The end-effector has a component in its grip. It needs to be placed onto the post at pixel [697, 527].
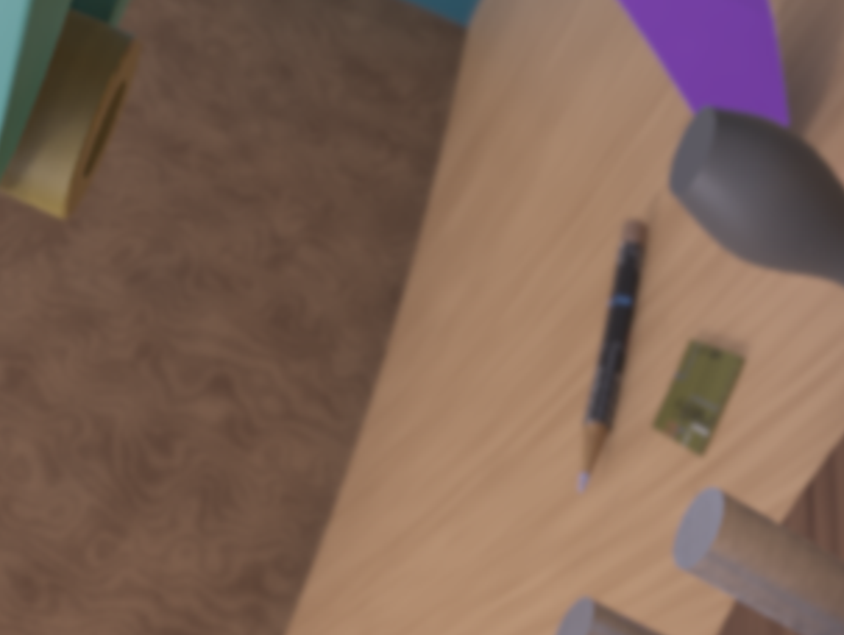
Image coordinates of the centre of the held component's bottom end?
[105, 129]

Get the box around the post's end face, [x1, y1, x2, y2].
[673, 486, 723, 568]

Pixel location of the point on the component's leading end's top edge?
[142, 38]

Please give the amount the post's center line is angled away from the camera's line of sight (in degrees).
62°

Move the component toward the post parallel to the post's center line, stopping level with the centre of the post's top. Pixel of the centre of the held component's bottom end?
[741, 437]

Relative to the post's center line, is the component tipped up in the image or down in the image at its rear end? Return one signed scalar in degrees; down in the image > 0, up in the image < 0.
-1

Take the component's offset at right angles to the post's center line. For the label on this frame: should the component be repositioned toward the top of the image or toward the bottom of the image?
Bottom

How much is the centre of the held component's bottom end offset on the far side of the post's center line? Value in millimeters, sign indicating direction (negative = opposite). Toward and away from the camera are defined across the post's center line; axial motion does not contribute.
-0.3

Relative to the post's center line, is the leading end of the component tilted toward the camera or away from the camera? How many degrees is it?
away, 3°

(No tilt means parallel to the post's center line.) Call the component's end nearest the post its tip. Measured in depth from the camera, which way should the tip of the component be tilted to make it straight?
Toward the camera
